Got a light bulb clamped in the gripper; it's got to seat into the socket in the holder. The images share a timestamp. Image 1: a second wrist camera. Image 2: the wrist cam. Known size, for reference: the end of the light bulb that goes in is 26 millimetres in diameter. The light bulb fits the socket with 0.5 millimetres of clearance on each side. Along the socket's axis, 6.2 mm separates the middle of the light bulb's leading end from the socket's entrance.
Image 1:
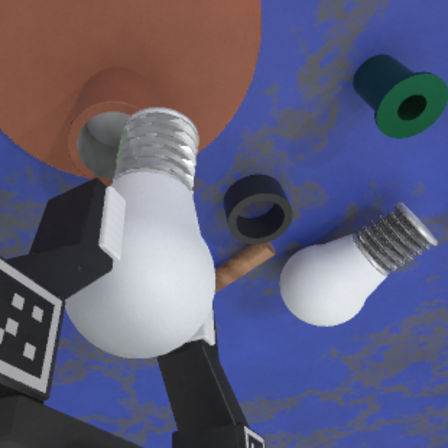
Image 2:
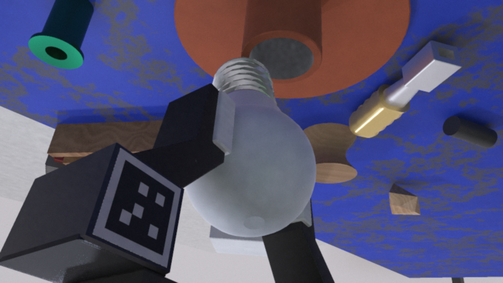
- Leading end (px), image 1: (160, 133)
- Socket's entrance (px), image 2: (281, 60)
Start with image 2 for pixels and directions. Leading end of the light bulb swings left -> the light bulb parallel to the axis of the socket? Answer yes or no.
No
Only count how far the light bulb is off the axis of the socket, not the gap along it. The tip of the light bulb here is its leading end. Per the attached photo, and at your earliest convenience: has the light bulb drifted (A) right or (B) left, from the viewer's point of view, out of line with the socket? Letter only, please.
B
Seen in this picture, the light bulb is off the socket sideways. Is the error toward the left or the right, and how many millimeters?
Toward the left, 16 mm
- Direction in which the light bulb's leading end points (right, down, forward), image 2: [-0.06, -0.65, 0.76]
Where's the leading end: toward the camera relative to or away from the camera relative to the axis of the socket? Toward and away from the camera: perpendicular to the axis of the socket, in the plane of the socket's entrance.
Away
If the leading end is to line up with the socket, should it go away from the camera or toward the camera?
Toward
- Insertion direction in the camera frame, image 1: [0.00, -0.65, 0.76]
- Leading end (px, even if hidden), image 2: (242, 82)
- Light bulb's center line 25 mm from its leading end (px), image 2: (245, 116)
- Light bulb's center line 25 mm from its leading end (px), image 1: (151, 195)
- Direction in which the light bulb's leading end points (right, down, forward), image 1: [0.14, -0.88, 0.45]
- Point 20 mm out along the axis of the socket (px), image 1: (111, 177)
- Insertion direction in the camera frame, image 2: [0.07, -0.89, 0.45]
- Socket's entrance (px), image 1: (114, 147)
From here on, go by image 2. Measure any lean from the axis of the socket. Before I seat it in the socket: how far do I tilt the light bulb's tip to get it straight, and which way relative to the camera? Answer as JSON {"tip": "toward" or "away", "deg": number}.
{"tip": "toward", "deg": 23}
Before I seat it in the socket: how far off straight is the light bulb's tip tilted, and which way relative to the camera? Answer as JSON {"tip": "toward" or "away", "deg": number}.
{"tip": "away", "deg": 23}
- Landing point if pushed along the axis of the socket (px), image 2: (243, 70)
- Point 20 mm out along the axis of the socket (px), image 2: (279, 100)
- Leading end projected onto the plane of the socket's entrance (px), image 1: (160, 125)
